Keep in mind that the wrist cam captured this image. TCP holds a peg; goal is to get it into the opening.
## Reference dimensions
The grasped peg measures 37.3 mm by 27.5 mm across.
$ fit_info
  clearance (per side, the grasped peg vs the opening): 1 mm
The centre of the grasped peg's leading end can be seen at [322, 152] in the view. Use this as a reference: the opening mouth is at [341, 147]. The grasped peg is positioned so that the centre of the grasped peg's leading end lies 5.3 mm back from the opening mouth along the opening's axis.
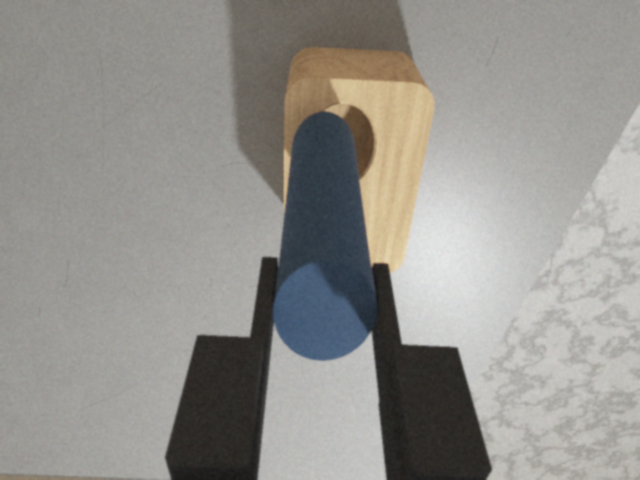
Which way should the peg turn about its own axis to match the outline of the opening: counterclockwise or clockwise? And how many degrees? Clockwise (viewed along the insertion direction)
Counterclockwise, 1.1°

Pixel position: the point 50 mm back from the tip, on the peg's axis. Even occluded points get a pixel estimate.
[323, 215]

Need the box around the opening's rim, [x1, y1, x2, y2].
[308, 104, 374, 185]

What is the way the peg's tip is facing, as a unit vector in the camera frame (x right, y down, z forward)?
[0.01, -0.59, 0.81]

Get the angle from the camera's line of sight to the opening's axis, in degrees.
25.3°

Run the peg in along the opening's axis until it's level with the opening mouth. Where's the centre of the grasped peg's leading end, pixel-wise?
[322, 147]

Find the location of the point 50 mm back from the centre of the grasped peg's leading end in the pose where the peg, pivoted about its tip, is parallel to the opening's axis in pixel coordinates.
[323, 215]

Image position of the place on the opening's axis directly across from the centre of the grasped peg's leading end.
[341, 152]

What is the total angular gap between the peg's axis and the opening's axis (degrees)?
0.0°
